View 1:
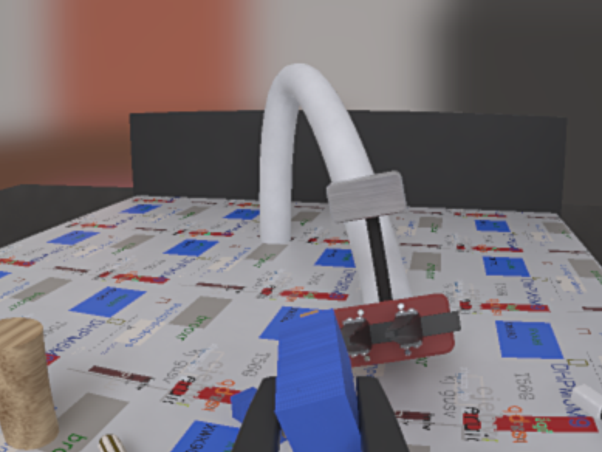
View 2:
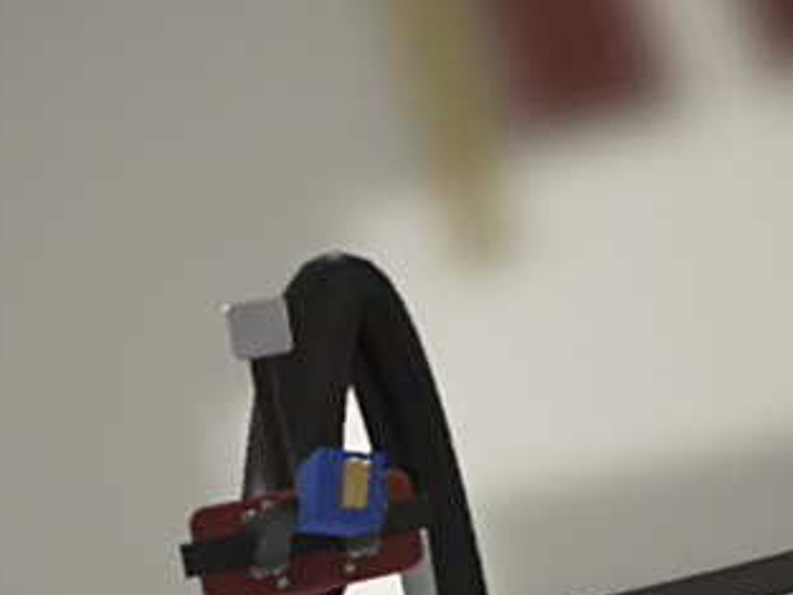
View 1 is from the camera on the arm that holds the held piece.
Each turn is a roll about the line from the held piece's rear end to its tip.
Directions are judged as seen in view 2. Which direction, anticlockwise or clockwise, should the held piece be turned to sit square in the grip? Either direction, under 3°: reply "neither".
anticlockwise
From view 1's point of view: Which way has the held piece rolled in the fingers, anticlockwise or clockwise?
anticlockwise
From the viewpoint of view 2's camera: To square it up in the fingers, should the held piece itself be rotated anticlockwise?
yes
